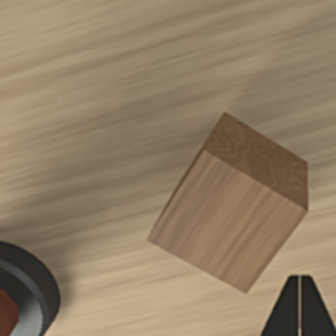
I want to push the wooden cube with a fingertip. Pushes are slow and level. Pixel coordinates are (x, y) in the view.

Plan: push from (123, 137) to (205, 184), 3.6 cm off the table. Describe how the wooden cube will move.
It slides along with almost no turn.
